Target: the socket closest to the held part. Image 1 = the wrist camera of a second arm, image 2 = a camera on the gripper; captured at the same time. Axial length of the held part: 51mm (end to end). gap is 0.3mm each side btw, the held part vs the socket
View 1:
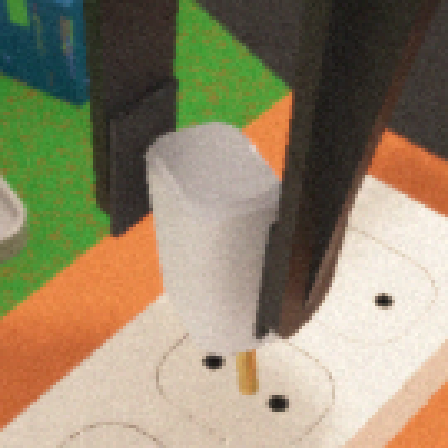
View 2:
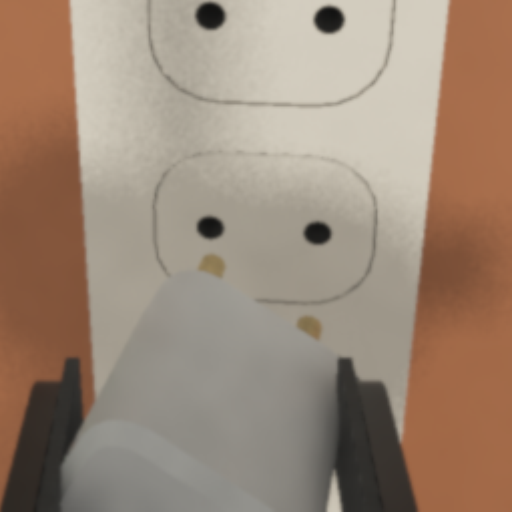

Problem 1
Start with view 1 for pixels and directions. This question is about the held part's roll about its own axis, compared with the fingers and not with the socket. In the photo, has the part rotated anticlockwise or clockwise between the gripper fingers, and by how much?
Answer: It has rotated 29° clockwise between the fingers.

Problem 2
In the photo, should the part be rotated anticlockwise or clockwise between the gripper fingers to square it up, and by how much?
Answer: It should be rotated 29° anticlockwise between the fingers.

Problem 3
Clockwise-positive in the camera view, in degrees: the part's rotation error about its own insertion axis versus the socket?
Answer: 28°

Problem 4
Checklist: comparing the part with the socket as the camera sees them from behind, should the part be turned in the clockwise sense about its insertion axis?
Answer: No

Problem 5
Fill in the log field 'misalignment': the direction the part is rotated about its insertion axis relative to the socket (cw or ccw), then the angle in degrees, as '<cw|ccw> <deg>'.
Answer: cw 28

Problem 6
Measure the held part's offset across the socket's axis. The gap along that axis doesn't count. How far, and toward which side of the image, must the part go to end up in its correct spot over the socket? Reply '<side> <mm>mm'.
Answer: right 3.0mm

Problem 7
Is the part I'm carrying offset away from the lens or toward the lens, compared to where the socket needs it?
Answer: It's offset toward the lens.

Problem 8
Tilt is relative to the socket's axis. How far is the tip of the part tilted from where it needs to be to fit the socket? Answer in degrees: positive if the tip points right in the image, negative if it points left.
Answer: +4°

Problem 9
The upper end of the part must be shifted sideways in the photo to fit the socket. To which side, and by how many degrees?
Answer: Right, 4°

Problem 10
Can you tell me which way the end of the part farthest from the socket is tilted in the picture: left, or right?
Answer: Left

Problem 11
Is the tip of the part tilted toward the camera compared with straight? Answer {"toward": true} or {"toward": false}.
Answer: {"toward": true}
